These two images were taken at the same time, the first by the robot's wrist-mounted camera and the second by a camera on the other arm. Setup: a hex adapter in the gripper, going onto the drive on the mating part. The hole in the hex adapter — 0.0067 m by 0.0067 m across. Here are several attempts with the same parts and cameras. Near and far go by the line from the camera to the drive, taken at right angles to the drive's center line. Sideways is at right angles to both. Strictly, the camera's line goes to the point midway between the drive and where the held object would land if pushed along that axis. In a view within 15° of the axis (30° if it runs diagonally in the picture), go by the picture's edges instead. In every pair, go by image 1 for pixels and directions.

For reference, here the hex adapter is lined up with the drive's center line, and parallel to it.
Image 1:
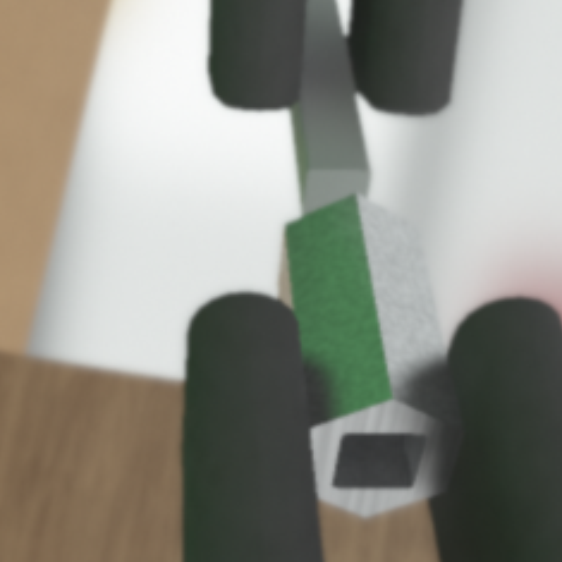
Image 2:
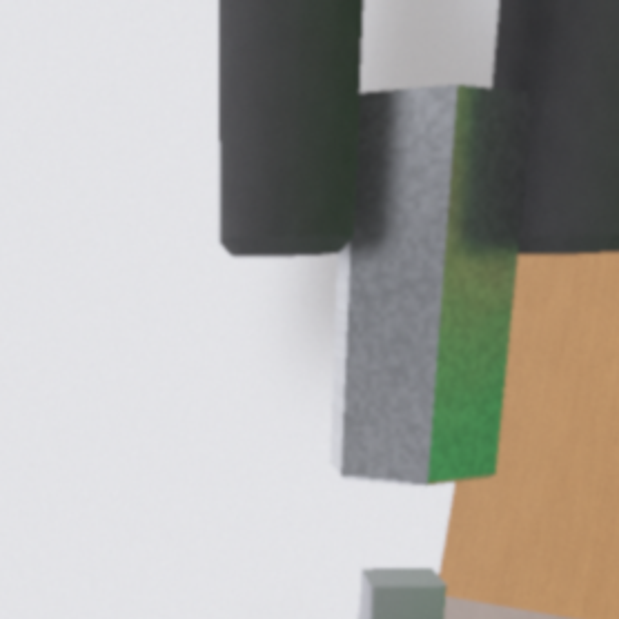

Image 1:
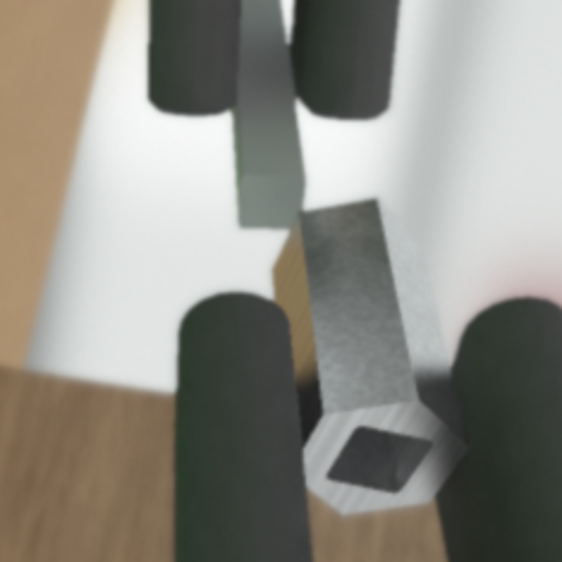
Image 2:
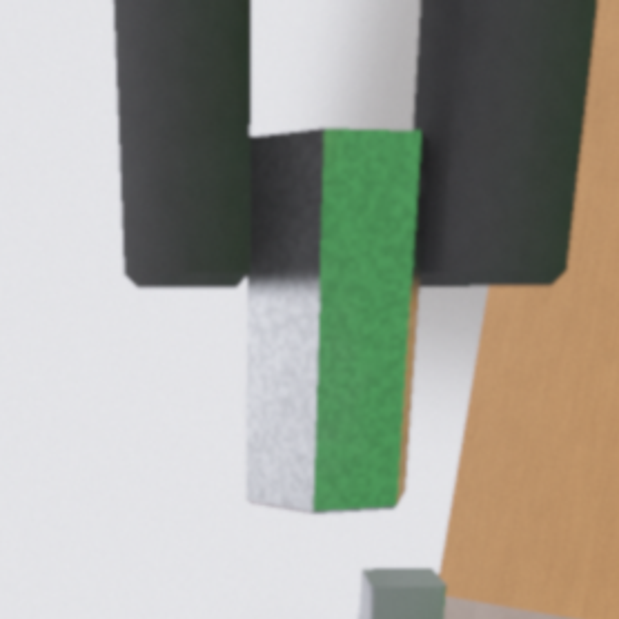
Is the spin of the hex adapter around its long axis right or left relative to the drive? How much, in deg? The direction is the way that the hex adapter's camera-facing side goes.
16° right

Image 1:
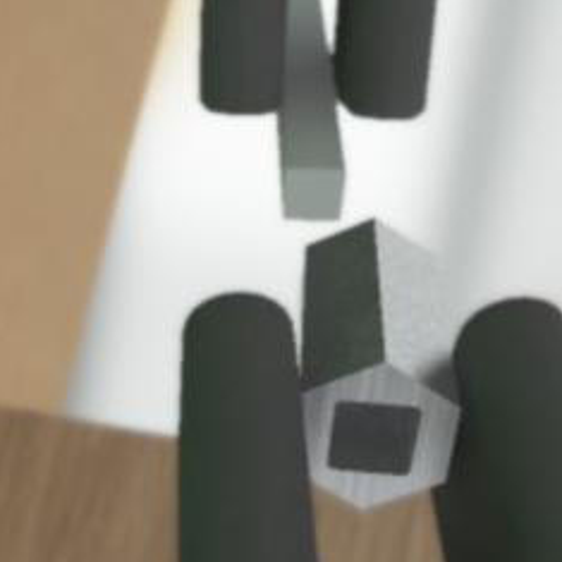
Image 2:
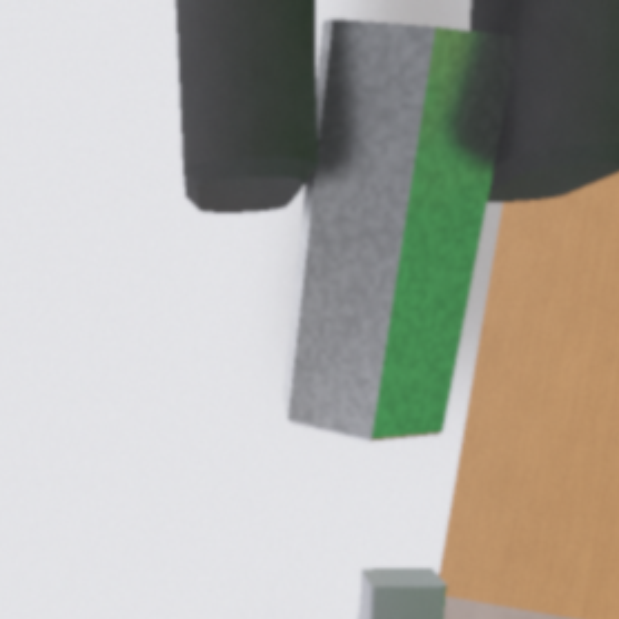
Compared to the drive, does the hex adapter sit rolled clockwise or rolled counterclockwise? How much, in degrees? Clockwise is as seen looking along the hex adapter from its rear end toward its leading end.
1° clockwise

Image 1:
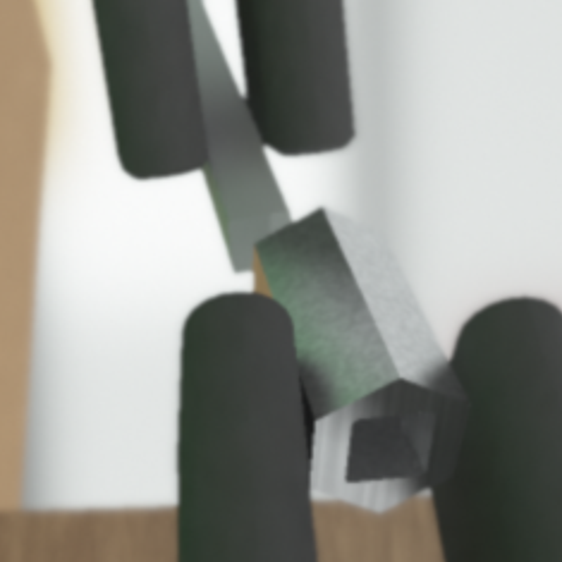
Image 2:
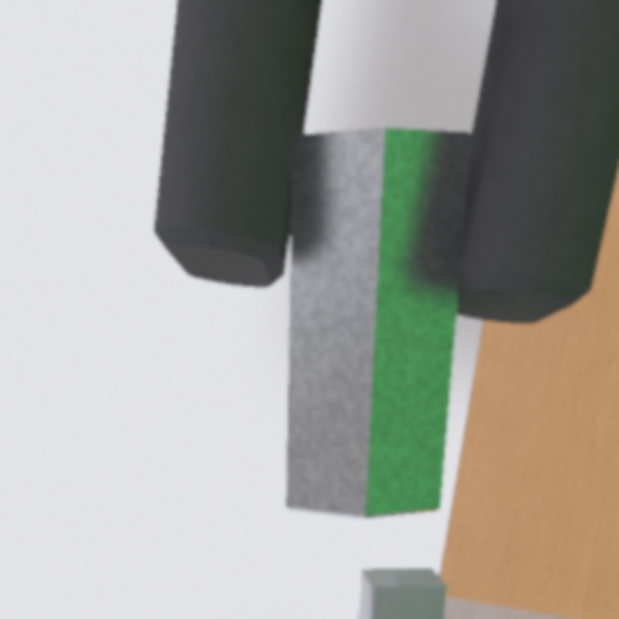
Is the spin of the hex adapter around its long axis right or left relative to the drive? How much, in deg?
6° right
